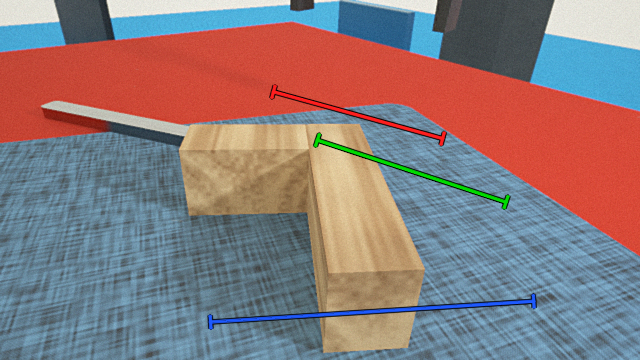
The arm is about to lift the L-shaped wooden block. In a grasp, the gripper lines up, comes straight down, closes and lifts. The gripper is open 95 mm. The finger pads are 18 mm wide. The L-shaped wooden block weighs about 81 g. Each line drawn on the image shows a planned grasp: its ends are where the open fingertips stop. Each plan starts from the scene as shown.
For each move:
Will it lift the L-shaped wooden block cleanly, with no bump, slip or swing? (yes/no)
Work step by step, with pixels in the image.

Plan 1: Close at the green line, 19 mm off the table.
Open fingertips: [317, 140] and [506, 202]
Way in: clear.
The fingers overlap it by 14 mm from their tips.
They meet a corner or a slope.
That's too steep for friction to hold.
Answer: no

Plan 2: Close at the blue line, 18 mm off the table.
Open fingertips: [210, 322] and [533, 301]
Way in: clear.
The fingers overlap it by 15 mm from their tips.
Width at the pads: 25 mm
Once gripped, the pads press on it head-on.
Weight: about 81 g
Center of mass: [308, 195], 62 mm horizontally from the middle of where it's gripped
The pads can hold that.
Answer: yes
